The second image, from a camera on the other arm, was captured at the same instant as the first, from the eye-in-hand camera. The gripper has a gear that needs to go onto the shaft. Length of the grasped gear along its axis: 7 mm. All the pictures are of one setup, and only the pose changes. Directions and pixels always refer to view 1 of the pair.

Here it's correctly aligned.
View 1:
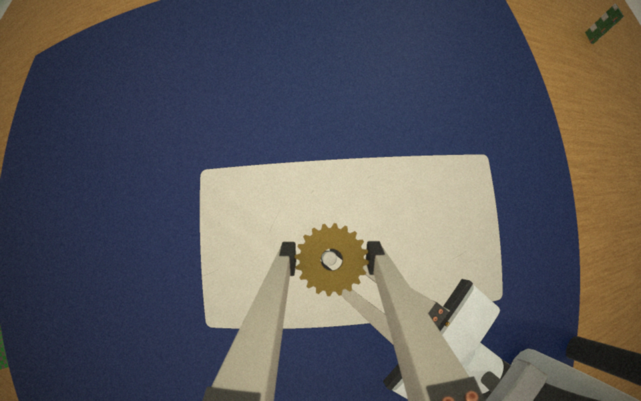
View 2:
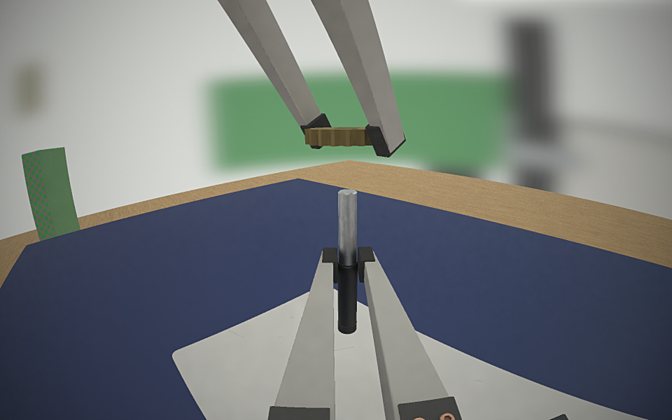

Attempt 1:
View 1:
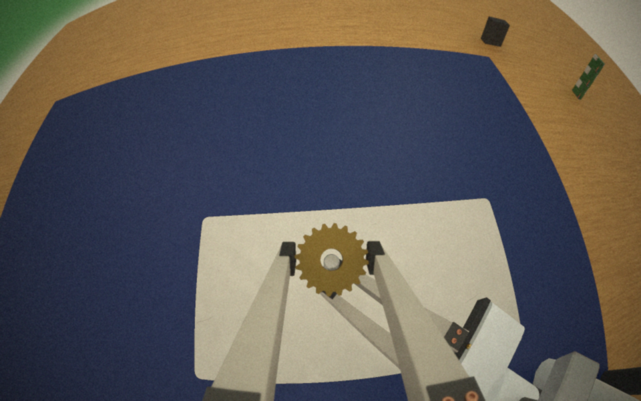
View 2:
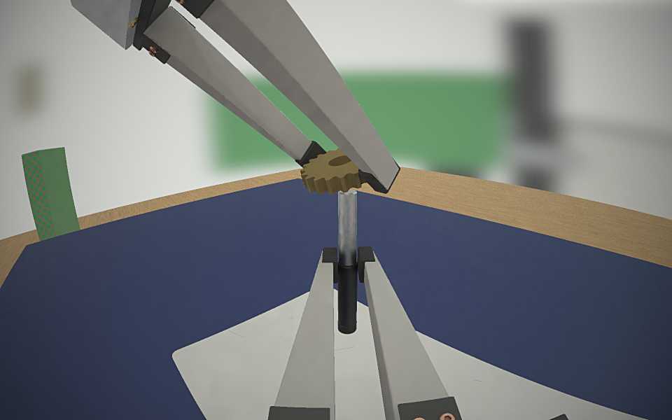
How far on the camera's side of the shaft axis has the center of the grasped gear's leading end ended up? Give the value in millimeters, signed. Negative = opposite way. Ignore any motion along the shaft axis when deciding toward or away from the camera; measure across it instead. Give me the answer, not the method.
1.9
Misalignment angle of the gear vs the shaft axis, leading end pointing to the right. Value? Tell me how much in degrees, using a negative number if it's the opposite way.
-3
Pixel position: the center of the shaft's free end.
x=331, y=261

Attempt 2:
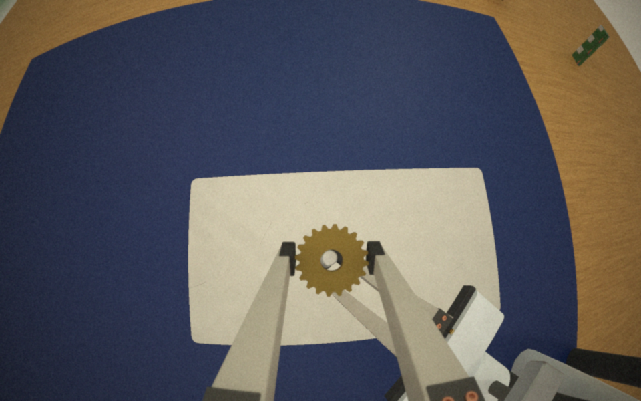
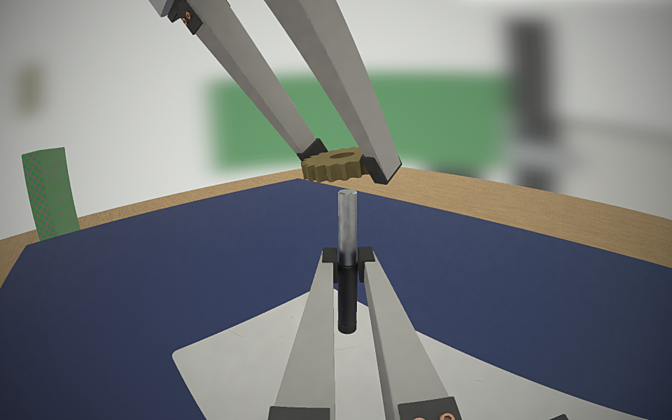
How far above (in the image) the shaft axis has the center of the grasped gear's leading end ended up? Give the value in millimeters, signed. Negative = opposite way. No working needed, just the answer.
-2.1
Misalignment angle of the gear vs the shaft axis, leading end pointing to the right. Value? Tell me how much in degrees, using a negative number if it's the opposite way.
3
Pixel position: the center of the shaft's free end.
x=329, y=257

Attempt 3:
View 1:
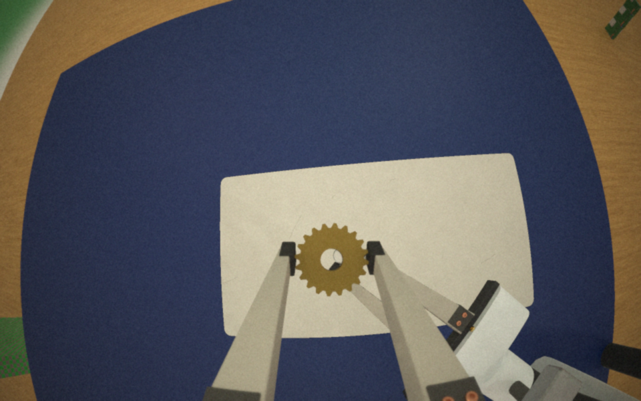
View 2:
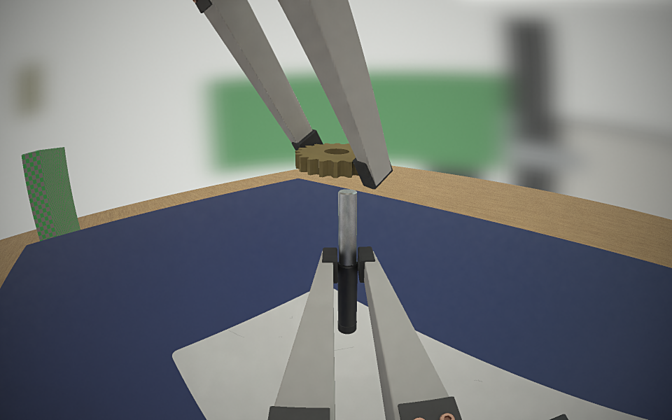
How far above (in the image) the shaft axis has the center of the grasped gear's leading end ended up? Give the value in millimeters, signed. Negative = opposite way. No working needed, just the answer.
-3.0
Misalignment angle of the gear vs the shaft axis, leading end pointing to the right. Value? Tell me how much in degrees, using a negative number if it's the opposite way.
-6
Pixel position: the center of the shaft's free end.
x=340, y=255
